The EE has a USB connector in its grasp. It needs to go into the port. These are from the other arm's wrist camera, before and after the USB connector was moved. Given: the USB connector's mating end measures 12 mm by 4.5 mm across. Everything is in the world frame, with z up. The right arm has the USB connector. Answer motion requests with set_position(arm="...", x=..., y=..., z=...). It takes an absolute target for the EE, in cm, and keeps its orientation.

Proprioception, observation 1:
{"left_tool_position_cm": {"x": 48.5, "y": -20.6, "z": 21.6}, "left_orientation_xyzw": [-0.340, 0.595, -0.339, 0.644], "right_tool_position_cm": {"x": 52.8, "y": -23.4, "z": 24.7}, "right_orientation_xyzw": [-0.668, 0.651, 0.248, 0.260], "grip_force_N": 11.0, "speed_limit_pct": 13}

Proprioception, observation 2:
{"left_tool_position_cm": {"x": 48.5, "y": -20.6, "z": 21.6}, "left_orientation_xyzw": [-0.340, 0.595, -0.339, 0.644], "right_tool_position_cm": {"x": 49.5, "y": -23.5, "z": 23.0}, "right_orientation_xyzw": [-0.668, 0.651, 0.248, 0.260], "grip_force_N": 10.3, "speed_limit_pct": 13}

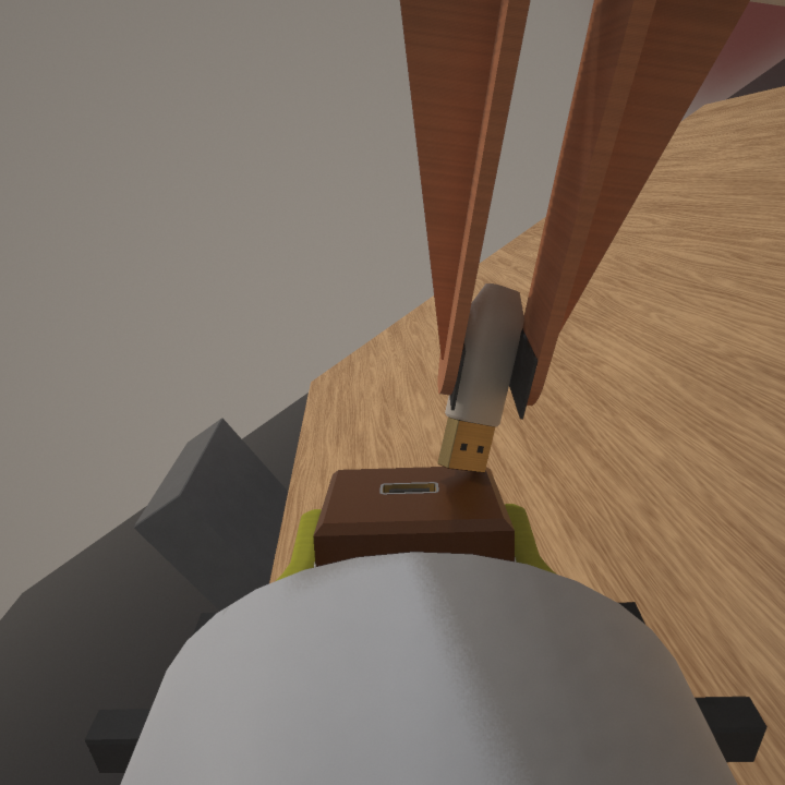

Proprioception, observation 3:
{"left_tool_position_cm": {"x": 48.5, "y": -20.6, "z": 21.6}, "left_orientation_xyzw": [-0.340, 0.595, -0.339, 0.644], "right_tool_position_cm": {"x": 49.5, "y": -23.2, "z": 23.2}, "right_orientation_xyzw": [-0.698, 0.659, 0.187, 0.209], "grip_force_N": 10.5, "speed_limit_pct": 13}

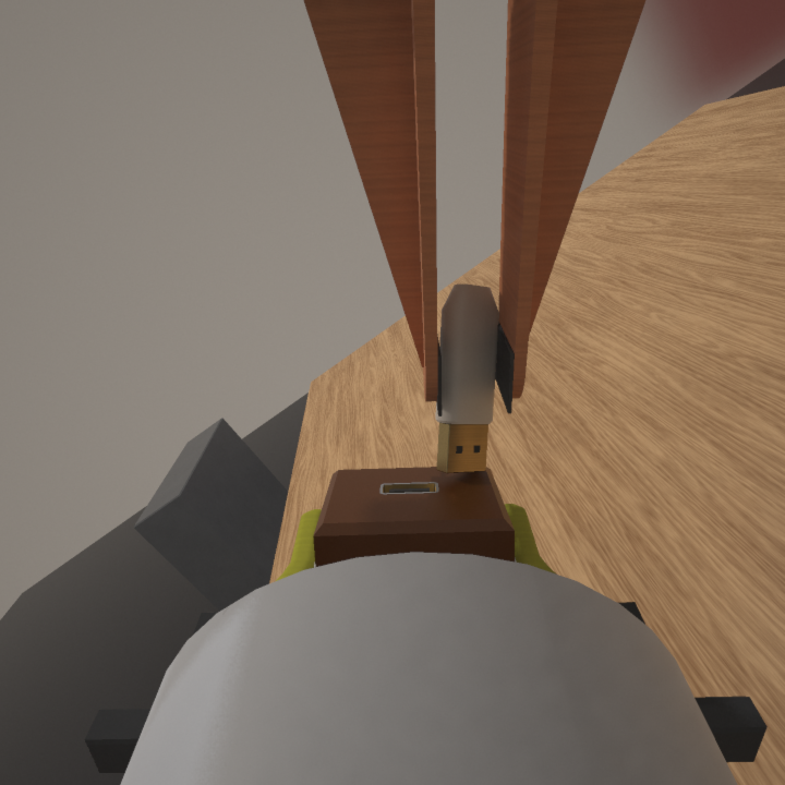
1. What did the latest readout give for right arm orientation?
[-0.698, 0.659, 0.187, 0.209]
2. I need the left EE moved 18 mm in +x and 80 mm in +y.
set_position(arm="left", x=50.3, y=-12.6, z=21.6)
